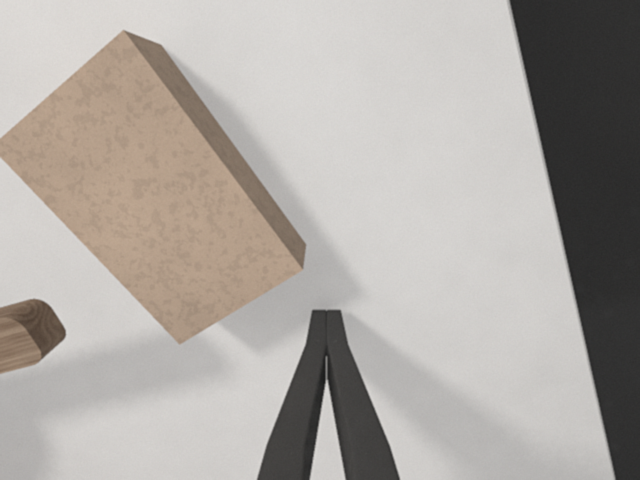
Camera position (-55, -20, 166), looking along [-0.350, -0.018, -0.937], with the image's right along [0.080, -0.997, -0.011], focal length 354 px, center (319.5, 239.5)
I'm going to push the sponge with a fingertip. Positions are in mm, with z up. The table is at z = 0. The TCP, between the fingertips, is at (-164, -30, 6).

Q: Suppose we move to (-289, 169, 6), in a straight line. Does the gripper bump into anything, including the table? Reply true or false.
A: false

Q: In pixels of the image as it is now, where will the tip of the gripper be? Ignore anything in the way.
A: (3, 467)

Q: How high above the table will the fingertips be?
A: 6 mm

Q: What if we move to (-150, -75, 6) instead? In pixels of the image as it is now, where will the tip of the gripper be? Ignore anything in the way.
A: (413, 310)

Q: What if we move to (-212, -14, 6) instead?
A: (291, 395)
